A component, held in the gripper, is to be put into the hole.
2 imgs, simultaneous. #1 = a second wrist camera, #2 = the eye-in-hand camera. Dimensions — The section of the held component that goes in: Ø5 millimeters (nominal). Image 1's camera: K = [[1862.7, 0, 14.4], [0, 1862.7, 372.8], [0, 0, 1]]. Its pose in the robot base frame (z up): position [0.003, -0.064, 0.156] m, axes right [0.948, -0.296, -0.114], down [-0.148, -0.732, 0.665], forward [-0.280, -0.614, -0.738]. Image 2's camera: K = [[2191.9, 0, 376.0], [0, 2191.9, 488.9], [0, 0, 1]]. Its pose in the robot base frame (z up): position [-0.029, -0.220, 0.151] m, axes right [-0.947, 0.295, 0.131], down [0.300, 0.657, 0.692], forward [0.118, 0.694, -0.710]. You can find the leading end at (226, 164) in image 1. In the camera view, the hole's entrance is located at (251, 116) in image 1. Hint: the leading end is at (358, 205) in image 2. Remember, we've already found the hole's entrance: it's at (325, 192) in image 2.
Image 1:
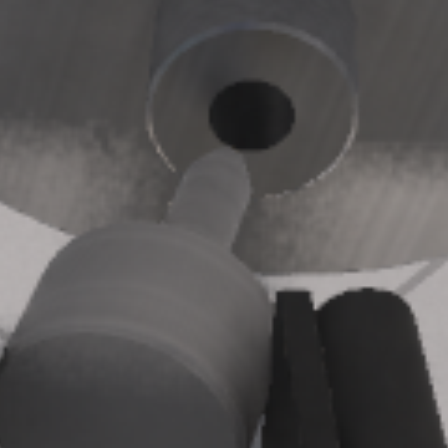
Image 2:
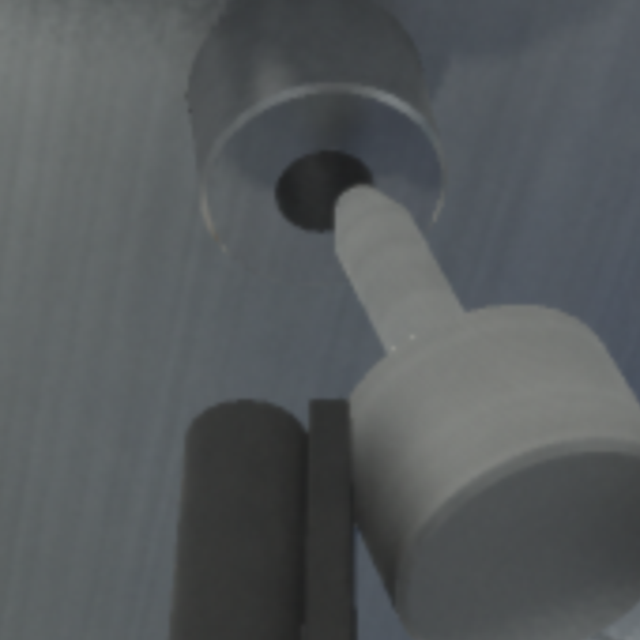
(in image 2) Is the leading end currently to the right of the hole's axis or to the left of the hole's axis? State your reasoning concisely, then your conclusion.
Leading end at (358, 205), hole at (325, 192)
Gap along the axis ≈ 3.8 mm
Pushed straight in, it lands at (350, 168)
Its miss has a component of 29.5 px to the right
Scale that way ≈ 16.15 px/mm
Offset = 29.5 / 16.15 = 1.8 mm
Answer: Right
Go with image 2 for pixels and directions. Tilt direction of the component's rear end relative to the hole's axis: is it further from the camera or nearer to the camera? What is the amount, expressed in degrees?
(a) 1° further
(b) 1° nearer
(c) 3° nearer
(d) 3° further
d
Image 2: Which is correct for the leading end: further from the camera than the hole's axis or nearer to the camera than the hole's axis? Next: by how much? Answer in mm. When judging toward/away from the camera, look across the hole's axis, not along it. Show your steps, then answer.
Image 2: leading end at (358, 205), hole at (325, 192)
Image 1: leading end at (226, 164), hole at (251, 116)
Let g be the gap along the axis, d the offset away from image 2's camera, and s the offset to the right in image 2
s ≈ 1.8 mm
In image 2 it looks 1.1 mm out along the axis: 0.6 g + 0.8 d - 0.01 s = 1.1
In image 1 it looks 3.5 mm out along the axis: 0.56 g - 0.83 d + 0.08 s = 3.5
Solving: g = 3.8 mm, d = -1.5 mm
Answer: Nearer, 1.5 mm
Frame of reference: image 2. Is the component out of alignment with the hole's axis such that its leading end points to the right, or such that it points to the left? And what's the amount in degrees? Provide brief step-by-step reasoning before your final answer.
Leading end at (358, 205)
30 mm back along its center line: (543, 553)
If it were straight, that would be at (431, 559)
The difference has a component of 111.5 px to the right
At about 19.58 px/mm, that's 111.5 / 19.58 = 5.7 mm
Its rear end leans asin(5.7 / 30) = 11° that way, so its leading end points to the left
Answer: Left, 11°
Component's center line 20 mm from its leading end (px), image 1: (156, 329)
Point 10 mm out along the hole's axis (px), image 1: (248, 197)
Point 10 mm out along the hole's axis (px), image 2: (344, 293)
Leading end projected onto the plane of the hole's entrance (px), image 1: (227, 134)
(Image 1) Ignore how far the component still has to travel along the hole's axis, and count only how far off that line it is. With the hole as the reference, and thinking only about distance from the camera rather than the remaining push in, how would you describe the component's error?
Further from the camera than the target
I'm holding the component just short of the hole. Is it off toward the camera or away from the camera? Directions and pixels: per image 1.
It's off away from the camera.
